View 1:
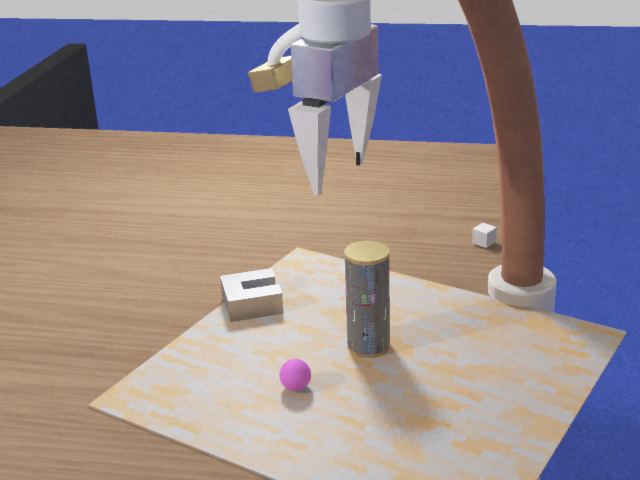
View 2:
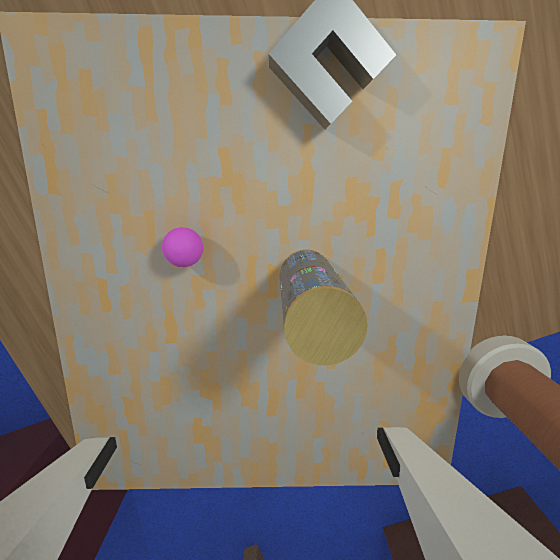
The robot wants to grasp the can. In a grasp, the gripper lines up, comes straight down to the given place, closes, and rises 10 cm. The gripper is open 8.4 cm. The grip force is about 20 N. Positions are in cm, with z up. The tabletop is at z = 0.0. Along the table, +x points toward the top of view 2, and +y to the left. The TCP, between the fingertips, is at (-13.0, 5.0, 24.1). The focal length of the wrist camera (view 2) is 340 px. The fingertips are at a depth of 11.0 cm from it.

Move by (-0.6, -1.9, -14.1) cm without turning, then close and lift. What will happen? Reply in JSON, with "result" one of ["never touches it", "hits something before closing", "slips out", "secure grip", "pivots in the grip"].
{"result": "hits something before closing"}

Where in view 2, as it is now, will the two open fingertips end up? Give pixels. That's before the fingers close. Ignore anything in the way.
(229, 307) and (345, 303)

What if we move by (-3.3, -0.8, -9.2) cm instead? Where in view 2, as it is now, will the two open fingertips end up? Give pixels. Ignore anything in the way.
(202, 376) and (340, 372)

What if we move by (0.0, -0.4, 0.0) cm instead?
(127, 441) and (387, 431)

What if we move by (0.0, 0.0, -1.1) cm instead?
(130, 418) and (367, 410)

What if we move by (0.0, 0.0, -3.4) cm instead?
(152, 383) and (353, 376)

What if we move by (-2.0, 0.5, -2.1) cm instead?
(135, 445) and (345, 438)

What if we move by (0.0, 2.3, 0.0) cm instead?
(43, 442) and (305, 433)

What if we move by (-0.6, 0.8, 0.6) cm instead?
(86, 470) and (356, 460)
